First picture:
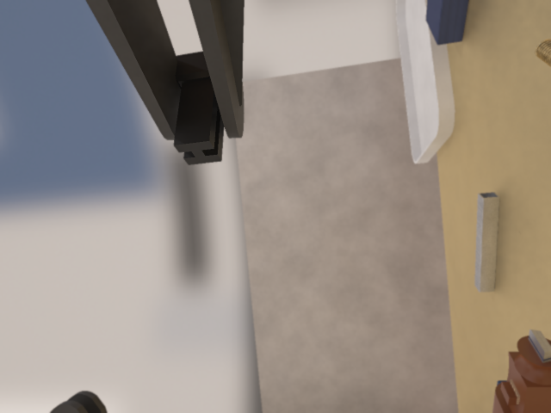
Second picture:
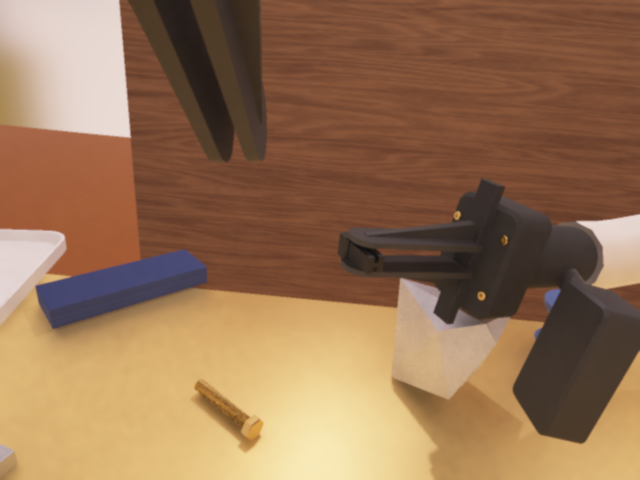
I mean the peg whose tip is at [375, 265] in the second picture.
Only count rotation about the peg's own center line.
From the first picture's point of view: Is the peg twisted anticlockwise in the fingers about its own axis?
yes
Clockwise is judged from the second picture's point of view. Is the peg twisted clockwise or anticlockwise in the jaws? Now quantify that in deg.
anticlockwise, 9 degrees
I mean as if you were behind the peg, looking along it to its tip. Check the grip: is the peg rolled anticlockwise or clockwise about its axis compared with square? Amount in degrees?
clockwise, 9 degrees
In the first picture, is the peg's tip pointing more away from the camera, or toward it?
toward
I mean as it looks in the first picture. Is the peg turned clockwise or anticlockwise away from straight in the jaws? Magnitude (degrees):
anticlockwise, 9 degrees
